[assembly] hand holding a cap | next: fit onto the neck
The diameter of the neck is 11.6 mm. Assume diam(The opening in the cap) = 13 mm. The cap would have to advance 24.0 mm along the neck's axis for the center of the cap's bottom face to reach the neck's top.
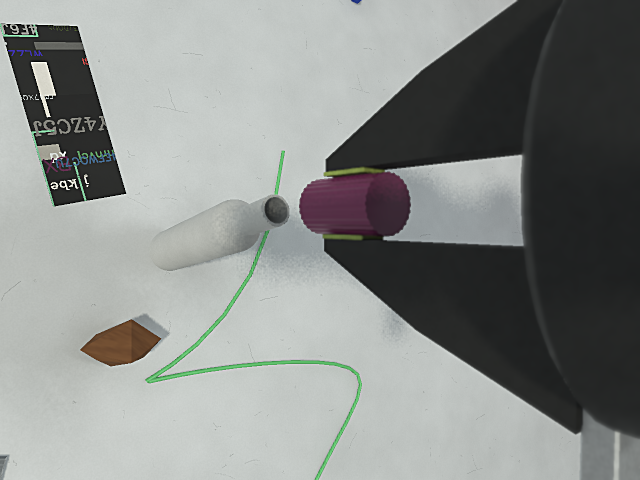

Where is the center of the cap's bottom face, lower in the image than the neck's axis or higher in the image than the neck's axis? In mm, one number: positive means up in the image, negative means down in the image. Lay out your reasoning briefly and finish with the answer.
Leading end at (321, 206), neck at (276, 210)
Gap along the axis ≈ 24.0 mm
Pushed straight on, it lands at (280, 220)
Its miss has a component of 11.2 px down in the image
Scale that way ≈ 2.85 px/mm
Offset = 11.2 / 2.85 = 3.9 mm
Final answer: -3.9
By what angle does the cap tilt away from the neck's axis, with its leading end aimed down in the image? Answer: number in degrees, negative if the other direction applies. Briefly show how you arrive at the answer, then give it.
Leading end at (321, 206)
20 mm back along its center line: (365, 205)
If it were straight, that would be at (363, 192)
The difference has a component of 12.5 px down in the image
At about 3.58 px/mm, that's 12.5 / 3.58 = 3.5 mm
Its back end leans asin(3.5 / 20) = 10° that way, so its leading end points up in the image
Final answer: -10
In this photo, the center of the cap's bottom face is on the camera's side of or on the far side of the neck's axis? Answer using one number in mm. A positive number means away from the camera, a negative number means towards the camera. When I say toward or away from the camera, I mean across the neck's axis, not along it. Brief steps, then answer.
Leading end at (321, 206), neck at (276, 210)
Gap along the axis ≈ 24.0 mm
Pushed straight on, it lands at (280, 220)
Its miss has a component of 0.5 px away from the camera
Scale that way ≈ 2.36 px/mm
Offset = 0.5 / 2.36 = 0.2 mm
Final answer: 0.2
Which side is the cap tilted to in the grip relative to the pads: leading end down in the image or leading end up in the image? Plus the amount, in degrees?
0 degrees
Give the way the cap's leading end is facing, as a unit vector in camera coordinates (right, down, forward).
[-0.60, -0.03, 0.80]
